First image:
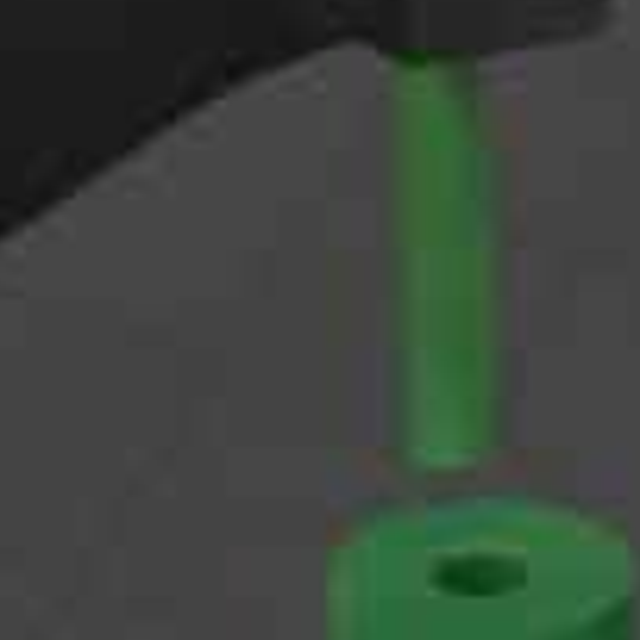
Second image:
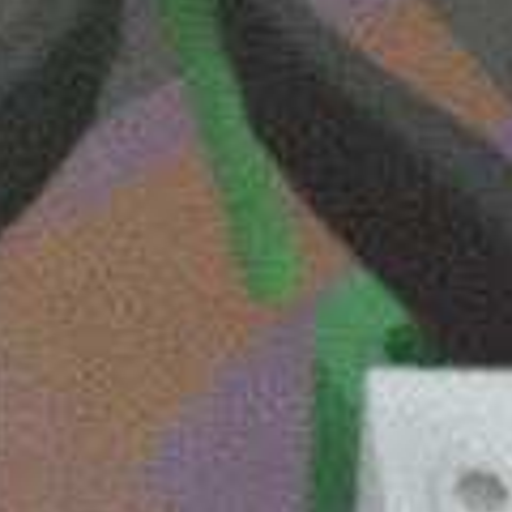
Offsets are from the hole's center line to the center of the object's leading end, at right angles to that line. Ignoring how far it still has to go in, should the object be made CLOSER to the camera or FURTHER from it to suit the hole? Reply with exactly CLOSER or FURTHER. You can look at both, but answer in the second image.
CLOSER
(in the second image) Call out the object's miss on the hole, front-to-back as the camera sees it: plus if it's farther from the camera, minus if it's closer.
+3.7 mm
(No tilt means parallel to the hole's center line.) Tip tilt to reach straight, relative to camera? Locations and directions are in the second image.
6° away from the camera.
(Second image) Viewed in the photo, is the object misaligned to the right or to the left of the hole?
Left
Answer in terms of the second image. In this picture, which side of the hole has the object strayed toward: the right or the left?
It has strayed toward the left.
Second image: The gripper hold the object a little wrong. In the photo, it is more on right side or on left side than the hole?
Left side
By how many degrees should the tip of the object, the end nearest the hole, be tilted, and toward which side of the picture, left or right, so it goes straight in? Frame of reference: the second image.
17° to the left
